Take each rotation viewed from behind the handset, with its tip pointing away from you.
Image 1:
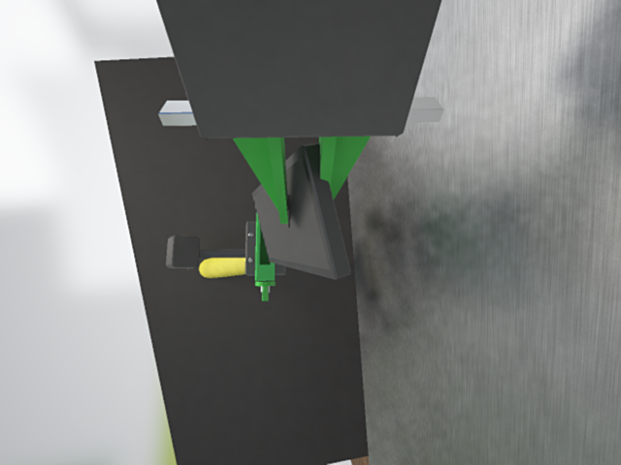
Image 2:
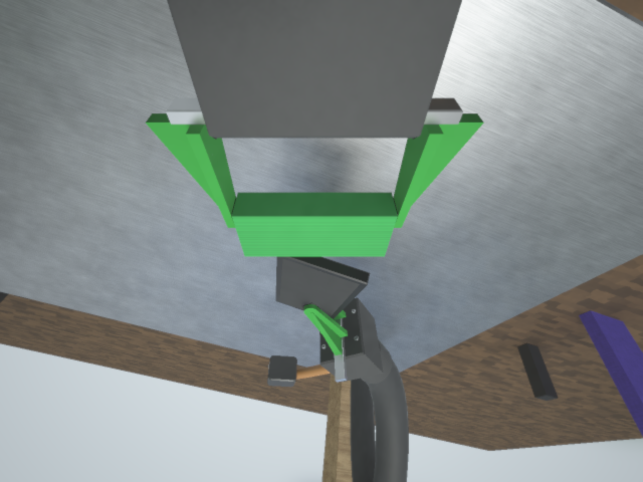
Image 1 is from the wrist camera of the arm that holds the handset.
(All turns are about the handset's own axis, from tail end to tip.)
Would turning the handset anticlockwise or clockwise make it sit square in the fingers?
clockwise
